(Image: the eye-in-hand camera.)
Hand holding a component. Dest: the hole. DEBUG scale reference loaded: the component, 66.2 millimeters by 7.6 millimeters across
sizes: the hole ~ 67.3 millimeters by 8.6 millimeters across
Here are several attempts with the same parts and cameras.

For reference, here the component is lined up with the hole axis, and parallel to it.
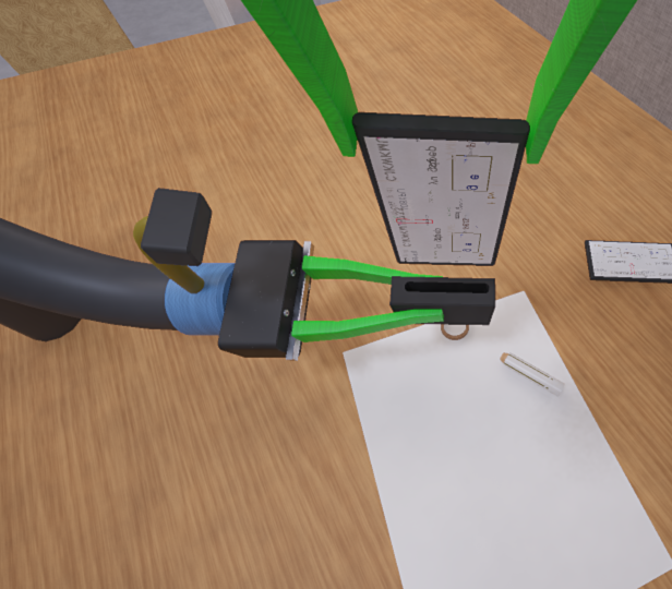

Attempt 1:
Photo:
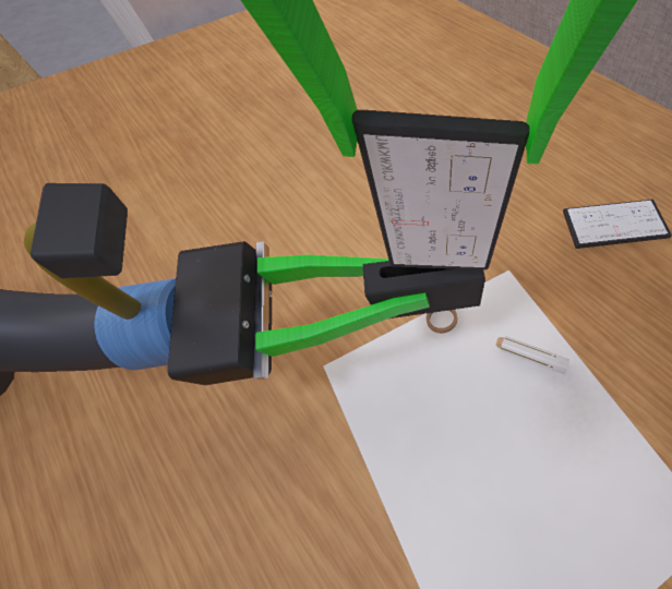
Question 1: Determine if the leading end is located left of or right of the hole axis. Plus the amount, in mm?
Right, 8 mm
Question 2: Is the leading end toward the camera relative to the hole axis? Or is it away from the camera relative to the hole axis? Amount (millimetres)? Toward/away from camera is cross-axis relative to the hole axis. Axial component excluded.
Toward, 4 mm
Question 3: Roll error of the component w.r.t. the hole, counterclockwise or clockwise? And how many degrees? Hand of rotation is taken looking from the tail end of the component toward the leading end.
Clockwise, 9 degrees
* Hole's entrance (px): x=427, y=266
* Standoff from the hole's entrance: 13 mm

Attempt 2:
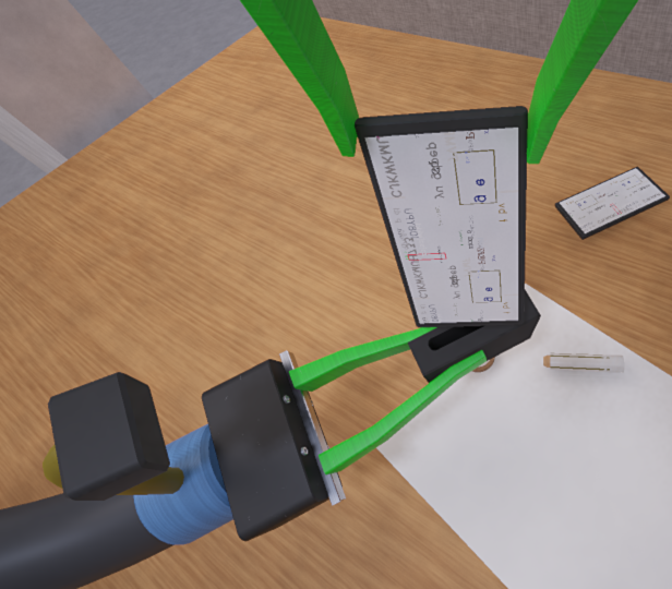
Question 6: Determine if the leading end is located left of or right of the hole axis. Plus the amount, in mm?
Left, 5 mm
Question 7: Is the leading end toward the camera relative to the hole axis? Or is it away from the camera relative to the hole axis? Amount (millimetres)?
Toward, 2 mm
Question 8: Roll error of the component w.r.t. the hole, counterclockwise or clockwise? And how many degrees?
Clockwise, 28 degrees
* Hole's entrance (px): x=477, y=322
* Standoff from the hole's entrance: 10 mm

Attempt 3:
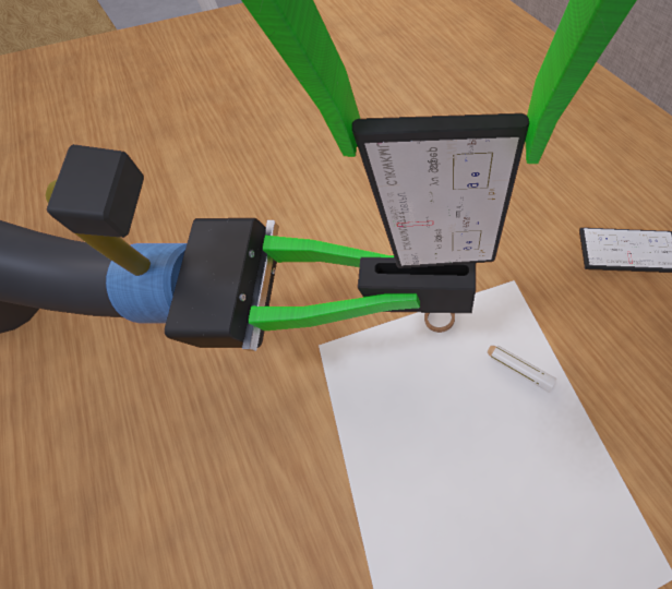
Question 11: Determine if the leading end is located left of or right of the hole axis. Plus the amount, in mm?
Right, 17 mm
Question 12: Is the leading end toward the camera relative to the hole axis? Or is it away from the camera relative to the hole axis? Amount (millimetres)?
Toward, 4 mm
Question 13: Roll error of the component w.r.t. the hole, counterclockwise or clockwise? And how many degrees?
Counterclockwise, 6 degrees
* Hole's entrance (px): x=422, y=269
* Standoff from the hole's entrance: 20 mm
